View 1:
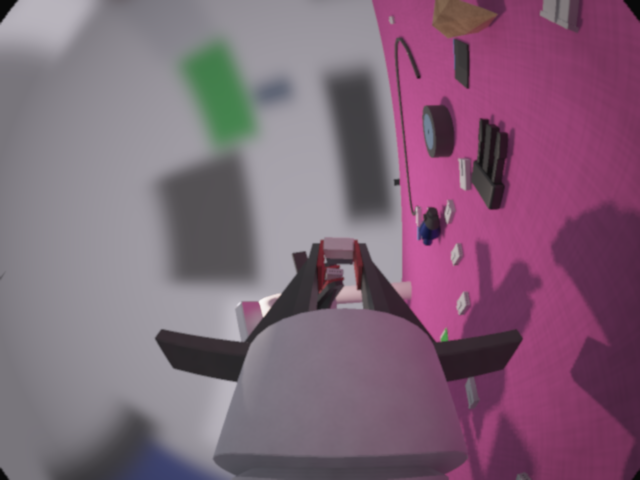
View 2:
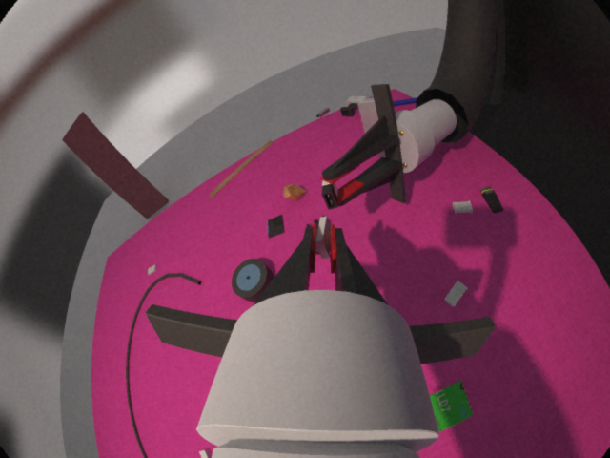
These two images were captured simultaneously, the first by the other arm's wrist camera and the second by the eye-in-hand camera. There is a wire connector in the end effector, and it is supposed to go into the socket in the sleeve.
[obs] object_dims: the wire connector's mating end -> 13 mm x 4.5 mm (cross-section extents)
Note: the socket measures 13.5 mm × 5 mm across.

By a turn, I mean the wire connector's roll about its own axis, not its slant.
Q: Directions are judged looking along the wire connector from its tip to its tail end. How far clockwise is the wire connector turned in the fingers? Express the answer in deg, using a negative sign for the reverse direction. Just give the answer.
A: 21
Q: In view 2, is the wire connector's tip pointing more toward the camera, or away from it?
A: Away
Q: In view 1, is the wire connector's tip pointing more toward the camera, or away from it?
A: Toward
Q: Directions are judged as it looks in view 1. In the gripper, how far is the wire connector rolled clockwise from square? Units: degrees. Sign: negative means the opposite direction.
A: 21
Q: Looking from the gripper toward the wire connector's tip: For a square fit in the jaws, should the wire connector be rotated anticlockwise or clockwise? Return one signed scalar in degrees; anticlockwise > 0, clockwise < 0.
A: -21
